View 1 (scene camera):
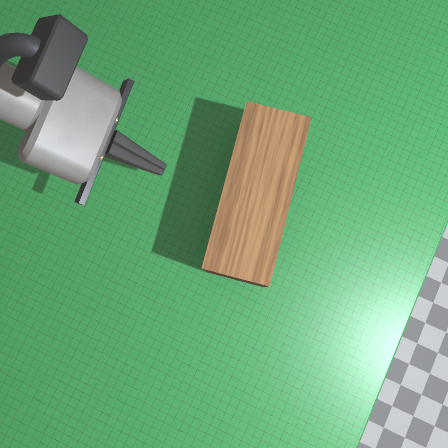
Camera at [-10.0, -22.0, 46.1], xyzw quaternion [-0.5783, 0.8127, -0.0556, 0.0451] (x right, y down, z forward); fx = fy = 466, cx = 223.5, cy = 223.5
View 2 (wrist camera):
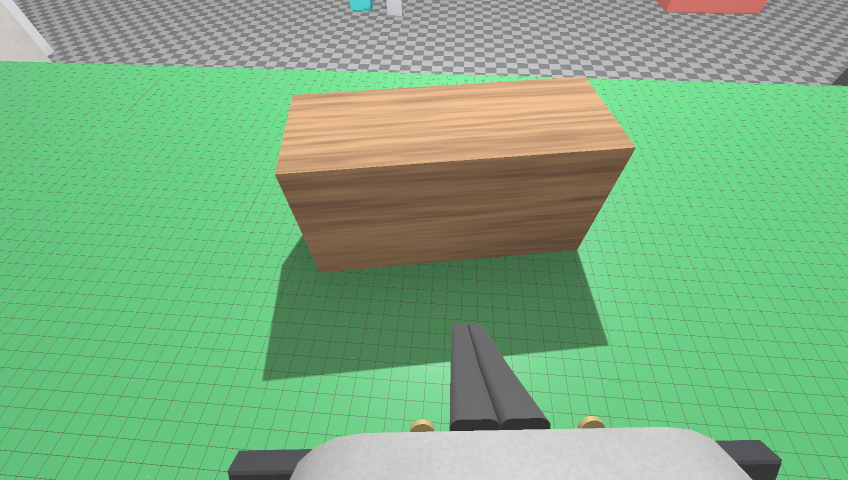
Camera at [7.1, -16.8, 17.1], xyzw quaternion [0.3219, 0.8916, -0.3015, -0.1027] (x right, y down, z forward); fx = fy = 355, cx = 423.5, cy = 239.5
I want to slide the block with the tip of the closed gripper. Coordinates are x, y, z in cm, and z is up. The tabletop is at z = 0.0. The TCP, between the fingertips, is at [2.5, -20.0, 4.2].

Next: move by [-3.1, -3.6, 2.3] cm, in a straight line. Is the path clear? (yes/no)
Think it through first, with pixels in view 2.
Path of the gripper's tip: [467, 331] to [466, 199]
Height above the table: 4.2 cm to 6.5 cm
Nothing is in the way.
Answer: yes

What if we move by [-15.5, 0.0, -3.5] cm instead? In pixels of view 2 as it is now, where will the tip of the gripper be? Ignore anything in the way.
[642, 203]

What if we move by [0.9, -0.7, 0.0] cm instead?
[438, 332]

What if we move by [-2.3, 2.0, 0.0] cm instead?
[546, 333]

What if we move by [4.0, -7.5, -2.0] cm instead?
[296, 284]
